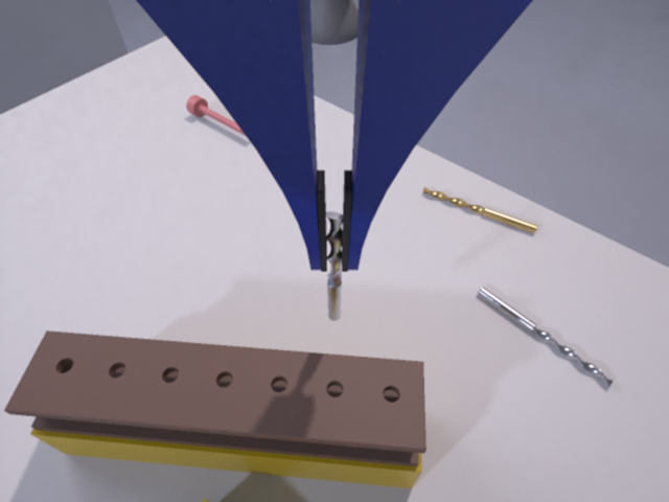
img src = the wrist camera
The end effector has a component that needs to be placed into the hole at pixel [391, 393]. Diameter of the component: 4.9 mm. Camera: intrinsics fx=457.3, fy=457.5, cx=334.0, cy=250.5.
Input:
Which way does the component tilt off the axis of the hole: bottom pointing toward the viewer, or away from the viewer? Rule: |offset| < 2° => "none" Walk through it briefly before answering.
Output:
If it were straight, the component would be seen about 30° from end-on
It's seen about 20° from end-on
Its tail end leans 30 - 20 = 10° toward the viewer, so its bottom points away from the viewer
=> away
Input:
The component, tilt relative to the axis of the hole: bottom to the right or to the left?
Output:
left
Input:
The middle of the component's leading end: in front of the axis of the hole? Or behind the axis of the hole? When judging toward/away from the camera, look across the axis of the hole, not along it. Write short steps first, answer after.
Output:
Bottom at (334, 315), hole at (391, 393)
Gap along the axis ≈ 0.5 mm
Pushed straight in, it lands at (334, 316)
Its miss has a component of 71.2 px away from the viewer
Scale that way ≈ 2.47 px/mm
Offset = 71.2 / 2.47 = 28.8 mm
=> behind
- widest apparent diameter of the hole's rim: 18 px
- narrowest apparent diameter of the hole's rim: 16 px
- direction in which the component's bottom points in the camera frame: [0.00, 0.47, 0.88]
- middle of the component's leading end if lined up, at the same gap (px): (391, 393)
